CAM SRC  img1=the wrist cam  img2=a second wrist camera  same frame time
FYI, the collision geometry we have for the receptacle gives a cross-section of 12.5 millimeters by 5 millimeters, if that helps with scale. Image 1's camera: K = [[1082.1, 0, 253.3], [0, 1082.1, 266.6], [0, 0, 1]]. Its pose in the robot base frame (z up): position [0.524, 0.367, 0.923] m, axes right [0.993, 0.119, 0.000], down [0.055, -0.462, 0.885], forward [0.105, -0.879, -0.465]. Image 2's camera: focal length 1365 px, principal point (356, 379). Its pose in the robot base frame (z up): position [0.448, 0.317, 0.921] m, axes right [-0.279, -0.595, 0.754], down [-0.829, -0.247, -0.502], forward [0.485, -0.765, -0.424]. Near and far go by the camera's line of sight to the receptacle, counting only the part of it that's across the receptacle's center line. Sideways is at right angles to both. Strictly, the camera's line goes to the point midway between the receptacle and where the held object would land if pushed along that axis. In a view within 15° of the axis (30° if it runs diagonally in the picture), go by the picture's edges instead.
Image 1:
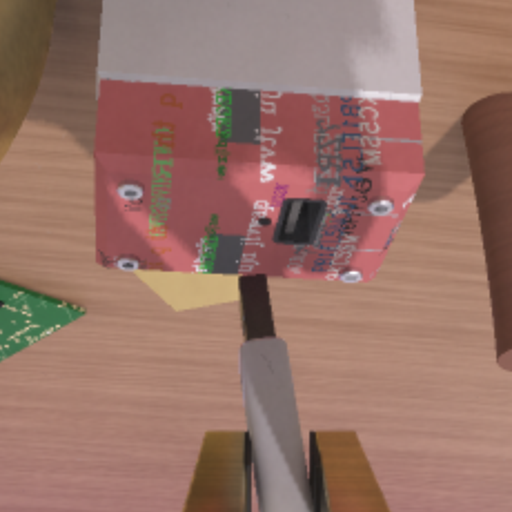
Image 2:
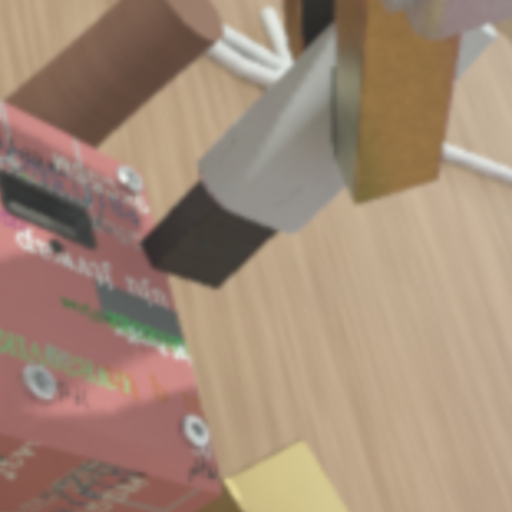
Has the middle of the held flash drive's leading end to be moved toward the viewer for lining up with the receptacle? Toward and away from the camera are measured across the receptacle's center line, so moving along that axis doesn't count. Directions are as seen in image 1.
yes
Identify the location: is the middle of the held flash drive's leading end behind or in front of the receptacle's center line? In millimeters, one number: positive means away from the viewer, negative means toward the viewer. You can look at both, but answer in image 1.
+14.1
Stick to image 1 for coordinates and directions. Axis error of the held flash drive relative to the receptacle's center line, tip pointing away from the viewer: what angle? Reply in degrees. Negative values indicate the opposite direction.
-1
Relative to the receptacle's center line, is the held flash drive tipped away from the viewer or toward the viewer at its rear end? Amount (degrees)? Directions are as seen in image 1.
1° away
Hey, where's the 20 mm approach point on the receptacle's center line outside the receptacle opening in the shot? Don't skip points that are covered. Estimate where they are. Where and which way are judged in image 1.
(301, 340)
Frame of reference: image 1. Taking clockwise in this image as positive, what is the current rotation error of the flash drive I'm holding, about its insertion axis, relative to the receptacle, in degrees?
-7°
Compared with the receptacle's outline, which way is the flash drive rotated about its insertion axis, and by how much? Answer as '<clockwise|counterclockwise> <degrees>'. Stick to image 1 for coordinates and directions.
counterclockwise 7
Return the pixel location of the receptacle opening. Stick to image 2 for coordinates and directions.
(47, 210)
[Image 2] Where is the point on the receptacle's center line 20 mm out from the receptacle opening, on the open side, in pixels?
(168, 106)
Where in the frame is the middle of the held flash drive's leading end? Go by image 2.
(178, 267)
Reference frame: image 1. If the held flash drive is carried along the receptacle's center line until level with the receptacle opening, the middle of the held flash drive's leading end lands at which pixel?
(252, 265)
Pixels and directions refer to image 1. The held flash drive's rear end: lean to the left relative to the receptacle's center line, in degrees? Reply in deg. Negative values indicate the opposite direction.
-8
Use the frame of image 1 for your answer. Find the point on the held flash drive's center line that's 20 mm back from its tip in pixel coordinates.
(269, 404)
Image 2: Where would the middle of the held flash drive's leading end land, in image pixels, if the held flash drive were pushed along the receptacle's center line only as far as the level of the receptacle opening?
(150, 288)
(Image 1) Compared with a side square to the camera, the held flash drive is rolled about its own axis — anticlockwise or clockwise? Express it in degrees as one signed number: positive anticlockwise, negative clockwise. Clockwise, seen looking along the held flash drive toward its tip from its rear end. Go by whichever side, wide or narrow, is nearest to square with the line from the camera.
-4
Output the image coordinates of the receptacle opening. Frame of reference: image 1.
(298, 222)
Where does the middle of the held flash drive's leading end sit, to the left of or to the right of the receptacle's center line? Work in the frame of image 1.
left
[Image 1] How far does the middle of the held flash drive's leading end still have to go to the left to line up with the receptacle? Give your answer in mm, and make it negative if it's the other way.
-7.6
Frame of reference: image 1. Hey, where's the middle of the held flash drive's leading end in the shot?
(252, 290)
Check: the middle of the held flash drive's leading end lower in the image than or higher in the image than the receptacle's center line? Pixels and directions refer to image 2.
lower
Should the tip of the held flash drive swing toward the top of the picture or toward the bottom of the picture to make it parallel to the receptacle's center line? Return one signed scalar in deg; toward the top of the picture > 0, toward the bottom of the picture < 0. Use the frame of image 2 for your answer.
+6
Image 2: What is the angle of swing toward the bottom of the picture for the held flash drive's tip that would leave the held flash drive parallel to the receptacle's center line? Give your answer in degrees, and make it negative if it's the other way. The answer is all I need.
-6
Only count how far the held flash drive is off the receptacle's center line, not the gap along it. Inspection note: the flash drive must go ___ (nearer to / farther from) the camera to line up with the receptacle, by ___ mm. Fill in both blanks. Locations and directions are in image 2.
Nearer to, 6.9 mm
